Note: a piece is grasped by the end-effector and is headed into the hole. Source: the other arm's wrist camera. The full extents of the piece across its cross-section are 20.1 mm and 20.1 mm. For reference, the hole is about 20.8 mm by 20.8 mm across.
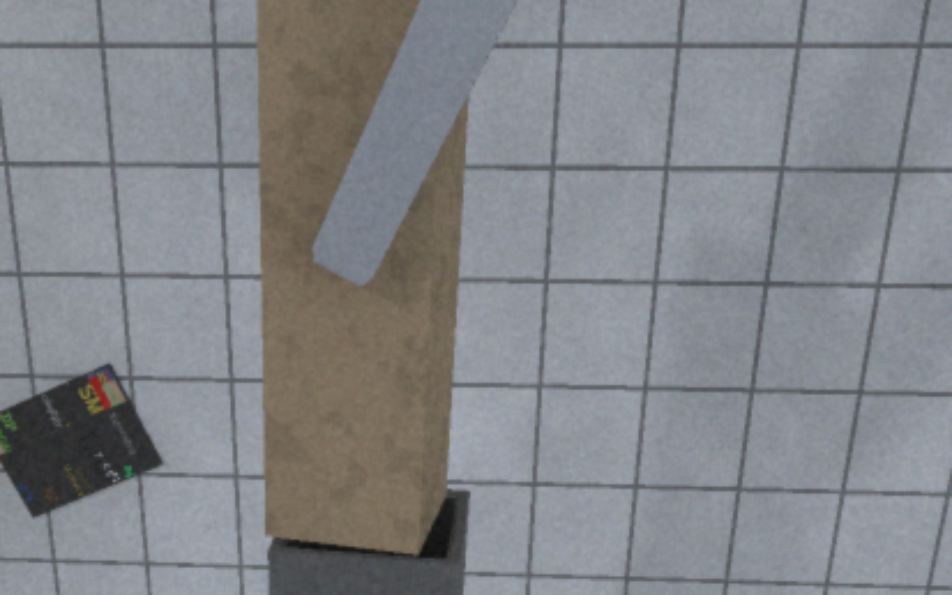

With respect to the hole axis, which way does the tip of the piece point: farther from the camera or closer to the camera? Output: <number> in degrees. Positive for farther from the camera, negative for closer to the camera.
0.0
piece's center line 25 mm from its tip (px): (363, 331)
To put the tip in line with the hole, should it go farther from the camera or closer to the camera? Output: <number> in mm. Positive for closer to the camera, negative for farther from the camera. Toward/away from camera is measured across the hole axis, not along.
-0.4
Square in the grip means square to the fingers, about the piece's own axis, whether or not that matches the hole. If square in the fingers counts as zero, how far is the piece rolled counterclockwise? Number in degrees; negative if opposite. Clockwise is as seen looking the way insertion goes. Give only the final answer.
-6.1
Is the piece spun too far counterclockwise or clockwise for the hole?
Clockwise
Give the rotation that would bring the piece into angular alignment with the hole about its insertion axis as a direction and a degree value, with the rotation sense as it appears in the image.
anticlockwise 6.1 deg
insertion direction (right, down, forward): [-0.02, 0.89, 0.46]
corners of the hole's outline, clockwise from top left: (311, 484), (456, 494), (446, 557), (284, 545)
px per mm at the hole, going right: 7.4
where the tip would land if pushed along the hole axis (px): (359, 519)
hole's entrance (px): (374, 518)
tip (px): (359, 514)
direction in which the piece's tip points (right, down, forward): [-0.02, 0.89, 0.46]
